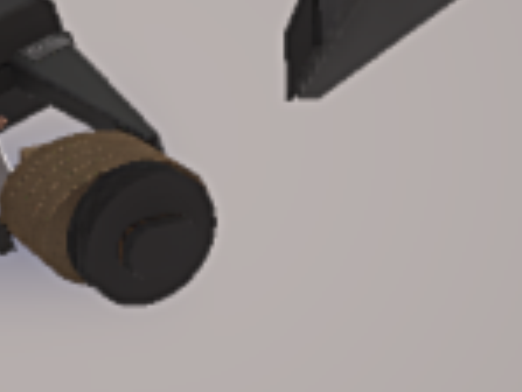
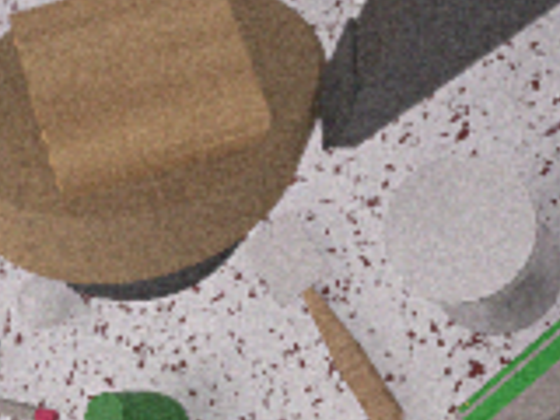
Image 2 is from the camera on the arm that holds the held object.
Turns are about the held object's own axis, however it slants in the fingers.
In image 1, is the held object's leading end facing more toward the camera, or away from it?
toward
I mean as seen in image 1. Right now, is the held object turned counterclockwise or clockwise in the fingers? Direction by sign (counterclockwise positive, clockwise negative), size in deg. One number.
-18.2
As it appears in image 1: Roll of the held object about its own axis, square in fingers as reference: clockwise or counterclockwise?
clockwise
